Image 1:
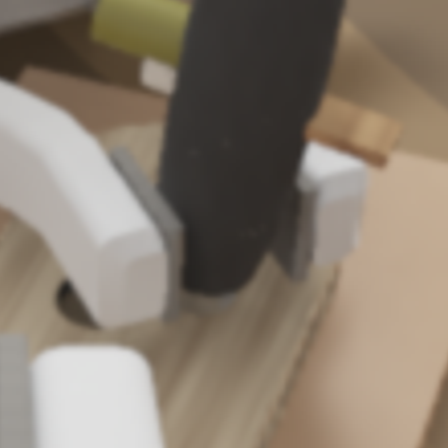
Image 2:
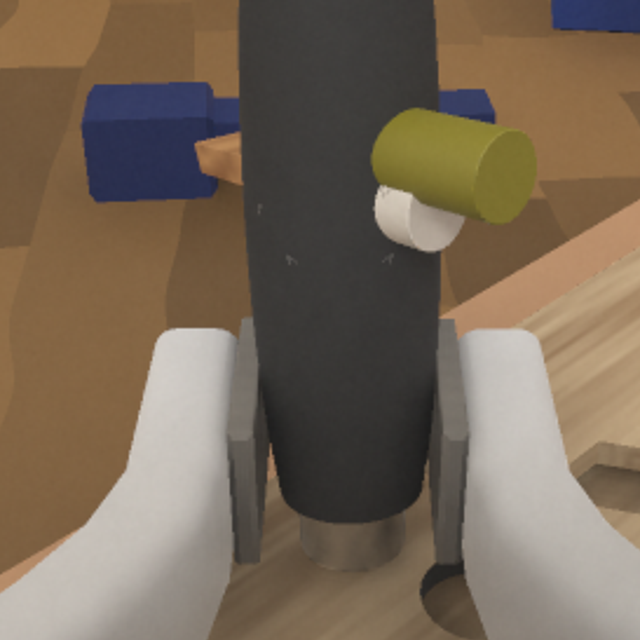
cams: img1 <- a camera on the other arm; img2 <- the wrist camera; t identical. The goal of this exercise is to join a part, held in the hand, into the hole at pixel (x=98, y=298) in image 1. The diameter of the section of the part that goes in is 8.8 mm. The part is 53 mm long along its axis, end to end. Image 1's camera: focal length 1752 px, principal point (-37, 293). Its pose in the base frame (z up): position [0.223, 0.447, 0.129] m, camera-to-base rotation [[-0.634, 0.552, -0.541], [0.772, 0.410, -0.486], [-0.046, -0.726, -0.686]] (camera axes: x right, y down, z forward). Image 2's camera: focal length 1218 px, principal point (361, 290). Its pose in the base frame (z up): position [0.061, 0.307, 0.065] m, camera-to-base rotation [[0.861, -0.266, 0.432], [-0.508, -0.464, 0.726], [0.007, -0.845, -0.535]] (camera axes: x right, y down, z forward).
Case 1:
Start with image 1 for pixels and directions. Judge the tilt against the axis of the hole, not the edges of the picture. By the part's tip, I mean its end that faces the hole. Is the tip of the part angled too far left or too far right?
Too far left
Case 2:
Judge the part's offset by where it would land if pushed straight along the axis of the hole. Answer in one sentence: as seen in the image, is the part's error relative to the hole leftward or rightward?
Its error is rightward.
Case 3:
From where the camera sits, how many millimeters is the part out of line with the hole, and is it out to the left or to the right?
11.2 mm, to the right
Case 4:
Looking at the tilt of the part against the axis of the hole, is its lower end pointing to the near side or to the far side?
far side
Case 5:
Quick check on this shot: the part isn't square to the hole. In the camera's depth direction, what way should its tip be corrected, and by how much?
Toward the camera, 9°
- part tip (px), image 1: (198, 285)
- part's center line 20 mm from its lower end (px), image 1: (227, 167)
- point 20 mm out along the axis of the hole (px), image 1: (99, 161)
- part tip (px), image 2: (353, 542)
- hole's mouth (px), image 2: (481, 594)
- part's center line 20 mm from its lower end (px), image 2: (346, 323)
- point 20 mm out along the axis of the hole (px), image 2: (497, 398)
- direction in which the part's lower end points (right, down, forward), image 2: [0.02, 0.93, 0.37]
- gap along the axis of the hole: 1.7 mm
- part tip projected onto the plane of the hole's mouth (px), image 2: (353, 557)
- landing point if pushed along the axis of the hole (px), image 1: (197, 296)
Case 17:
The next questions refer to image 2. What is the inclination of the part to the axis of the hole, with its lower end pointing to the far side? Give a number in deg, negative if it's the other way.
-10
